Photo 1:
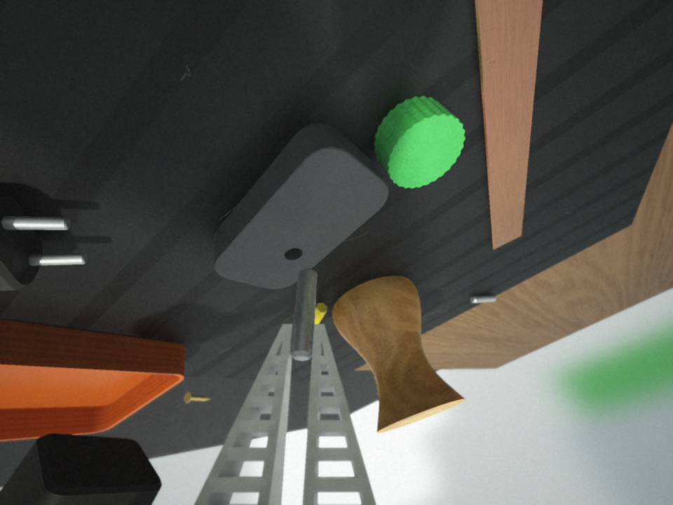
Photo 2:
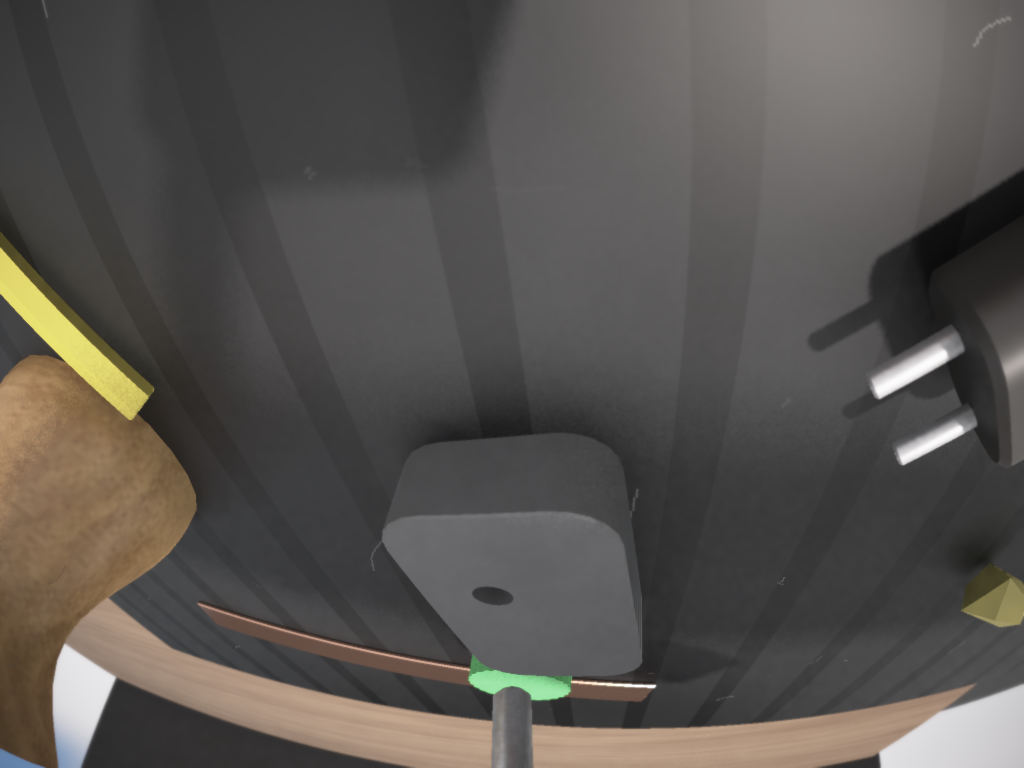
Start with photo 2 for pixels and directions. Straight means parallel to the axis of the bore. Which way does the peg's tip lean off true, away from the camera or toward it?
Away
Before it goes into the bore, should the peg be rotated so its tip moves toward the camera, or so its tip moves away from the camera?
It should be rotated so its tip moves toward the camera.
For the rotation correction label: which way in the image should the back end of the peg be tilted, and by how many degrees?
Left, 6°
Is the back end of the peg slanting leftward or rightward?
It slants rightward.
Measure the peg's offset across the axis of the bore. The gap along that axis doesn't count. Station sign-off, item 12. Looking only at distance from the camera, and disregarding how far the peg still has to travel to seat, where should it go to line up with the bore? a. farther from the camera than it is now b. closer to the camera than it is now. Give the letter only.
b
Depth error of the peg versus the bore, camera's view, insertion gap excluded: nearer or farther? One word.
farther
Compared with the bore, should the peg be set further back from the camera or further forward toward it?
Further forward
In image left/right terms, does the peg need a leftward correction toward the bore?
Yes
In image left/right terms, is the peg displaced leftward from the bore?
No
